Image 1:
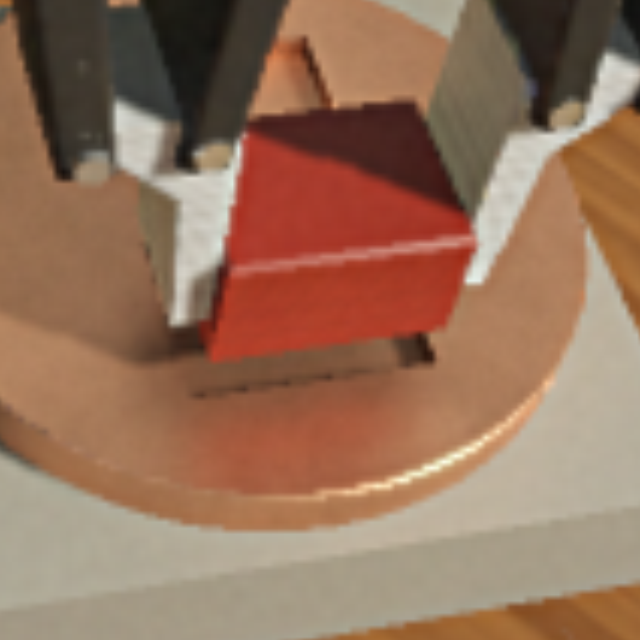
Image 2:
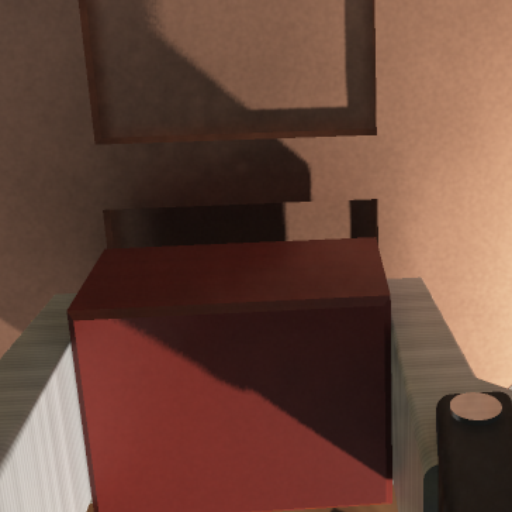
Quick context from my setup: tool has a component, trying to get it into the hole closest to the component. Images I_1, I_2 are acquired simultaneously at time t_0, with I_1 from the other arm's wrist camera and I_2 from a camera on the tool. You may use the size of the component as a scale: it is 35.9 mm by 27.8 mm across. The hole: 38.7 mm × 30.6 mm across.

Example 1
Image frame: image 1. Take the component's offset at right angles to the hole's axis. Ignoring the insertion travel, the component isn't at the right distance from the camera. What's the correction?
Move it farther from the camera.
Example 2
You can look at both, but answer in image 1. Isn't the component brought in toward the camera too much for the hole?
Yes
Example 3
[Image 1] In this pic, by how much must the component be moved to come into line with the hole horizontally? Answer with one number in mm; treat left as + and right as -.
+0.9 mm
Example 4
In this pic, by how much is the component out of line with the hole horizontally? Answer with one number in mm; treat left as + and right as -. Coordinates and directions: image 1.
-0.9 mm
